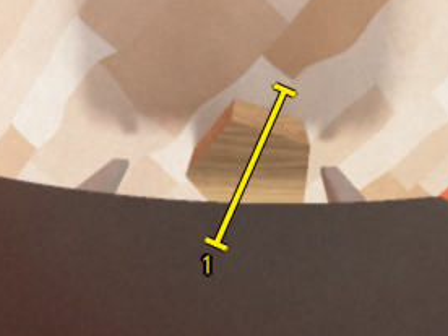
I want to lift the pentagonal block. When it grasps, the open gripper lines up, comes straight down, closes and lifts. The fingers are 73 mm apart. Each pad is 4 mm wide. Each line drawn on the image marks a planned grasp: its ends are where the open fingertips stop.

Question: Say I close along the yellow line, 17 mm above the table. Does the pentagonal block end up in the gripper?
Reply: Yes.
